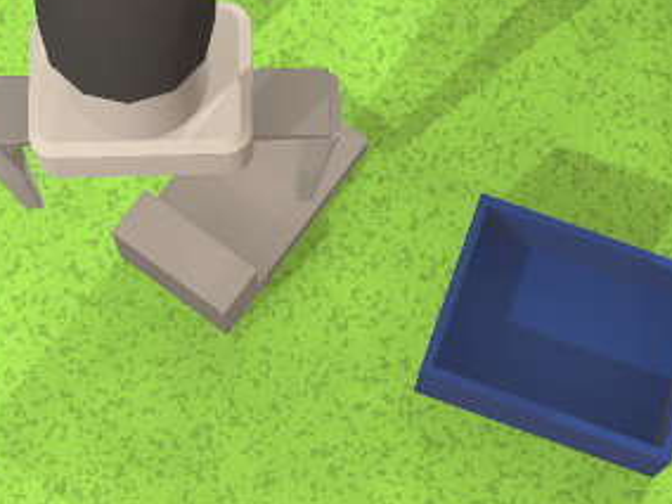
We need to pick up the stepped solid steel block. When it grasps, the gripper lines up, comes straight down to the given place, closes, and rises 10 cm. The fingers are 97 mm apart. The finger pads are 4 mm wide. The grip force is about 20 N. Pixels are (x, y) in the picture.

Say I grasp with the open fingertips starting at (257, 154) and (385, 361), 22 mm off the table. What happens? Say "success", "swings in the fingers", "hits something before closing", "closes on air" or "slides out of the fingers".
closes on air
